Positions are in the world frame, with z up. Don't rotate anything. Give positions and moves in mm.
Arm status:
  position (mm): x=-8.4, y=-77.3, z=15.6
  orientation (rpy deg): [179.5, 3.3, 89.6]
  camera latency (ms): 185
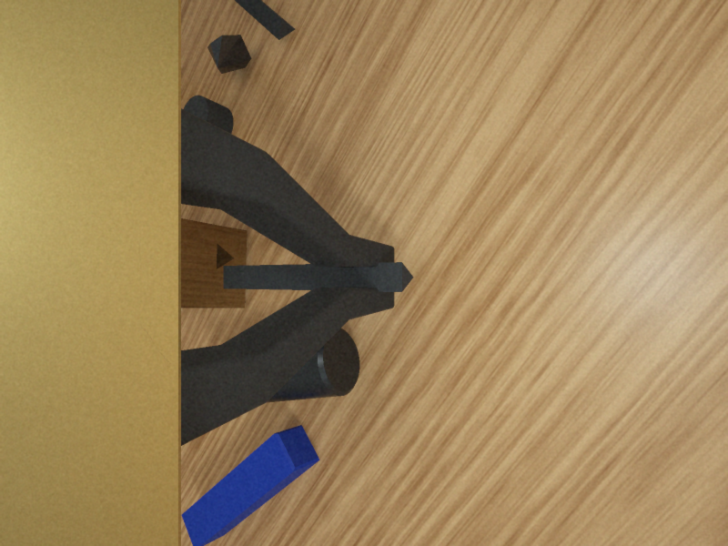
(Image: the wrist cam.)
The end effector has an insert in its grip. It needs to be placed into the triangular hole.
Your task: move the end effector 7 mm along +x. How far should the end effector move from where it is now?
x=7.0, y=0.0, z=0.0
